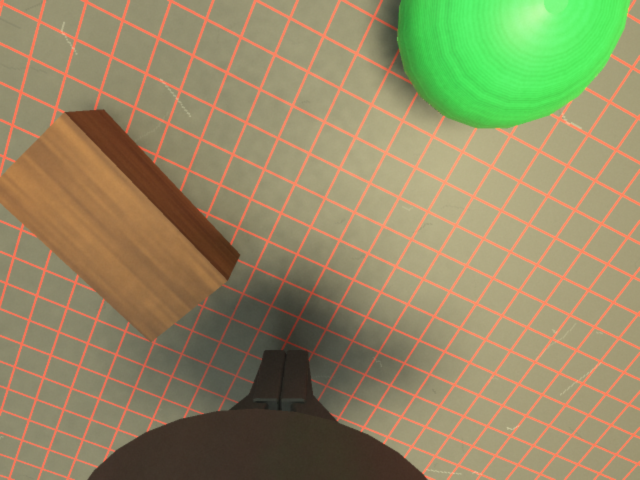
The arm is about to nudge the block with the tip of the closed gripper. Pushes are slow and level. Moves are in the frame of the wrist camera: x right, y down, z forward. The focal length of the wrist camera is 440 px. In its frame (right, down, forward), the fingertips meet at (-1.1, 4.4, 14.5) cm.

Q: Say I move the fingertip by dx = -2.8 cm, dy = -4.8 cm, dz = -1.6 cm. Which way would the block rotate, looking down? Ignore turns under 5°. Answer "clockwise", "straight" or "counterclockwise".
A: counterclockwise
